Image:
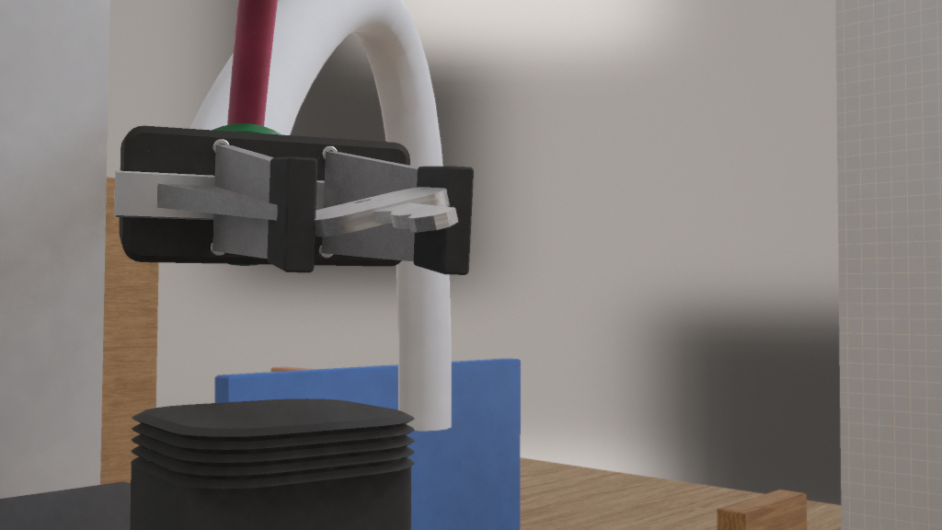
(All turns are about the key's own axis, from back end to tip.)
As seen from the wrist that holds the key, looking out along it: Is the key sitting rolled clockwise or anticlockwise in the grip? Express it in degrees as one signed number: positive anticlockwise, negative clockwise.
-16

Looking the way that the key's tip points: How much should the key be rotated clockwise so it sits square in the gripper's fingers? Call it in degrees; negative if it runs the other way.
-16

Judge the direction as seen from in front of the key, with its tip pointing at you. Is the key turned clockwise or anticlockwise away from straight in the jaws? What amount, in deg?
Anticlockwise, 16 degrees

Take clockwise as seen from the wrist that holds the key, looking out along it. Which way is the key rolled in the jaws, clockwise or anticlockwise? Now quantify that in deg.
Clockwise, 16 degrees
